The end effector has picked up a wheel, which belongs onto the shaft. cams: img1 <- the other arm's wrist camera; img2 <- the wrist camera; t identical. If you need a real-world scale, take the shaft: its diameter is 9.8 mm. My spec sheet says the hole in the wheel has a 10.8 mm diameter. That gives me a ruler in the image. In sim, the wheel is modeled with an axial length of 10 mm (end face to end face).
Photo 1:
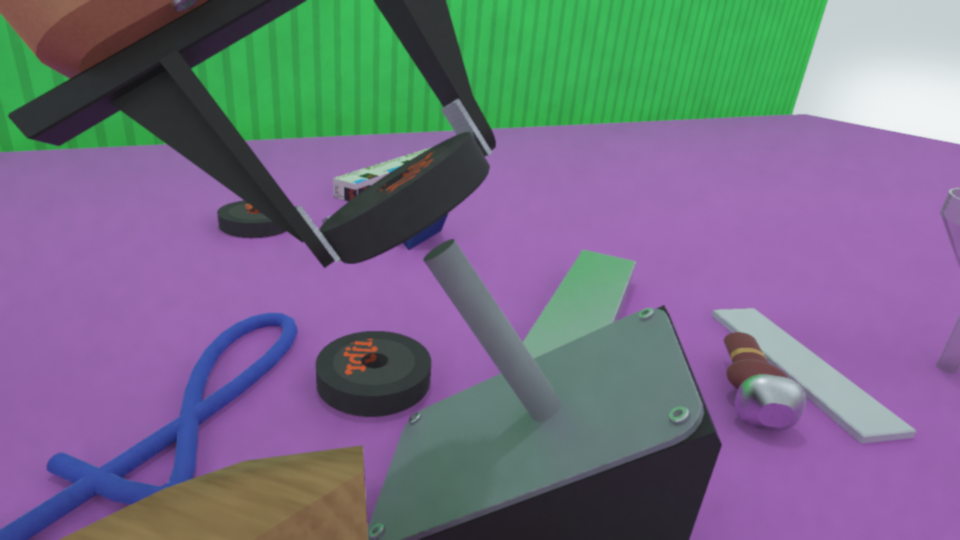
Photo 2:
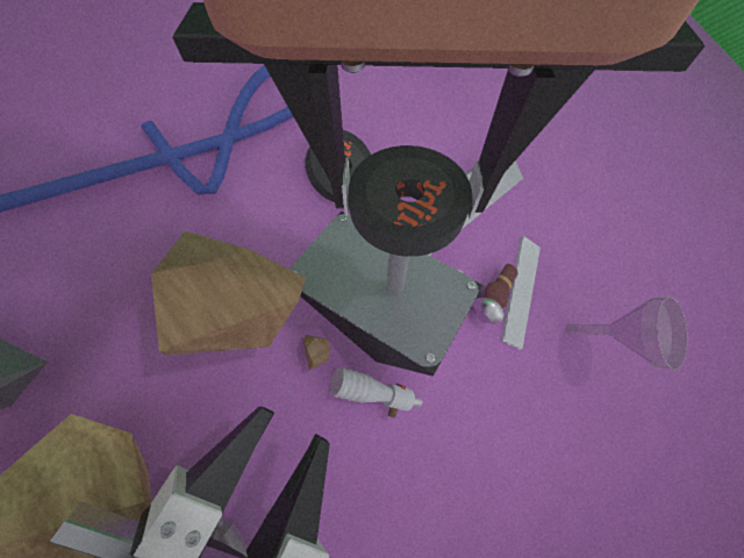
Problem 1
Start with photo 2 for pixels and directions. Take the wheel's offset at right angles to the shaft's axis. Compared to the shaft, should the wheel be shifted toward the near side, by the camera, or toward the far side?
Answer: Toward the near side, 3 mm.
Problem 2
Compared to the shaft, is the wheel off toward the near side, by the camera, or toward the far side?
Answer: Toward the far side, 3 mm.
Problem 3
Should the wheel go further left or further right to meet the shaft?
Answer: left
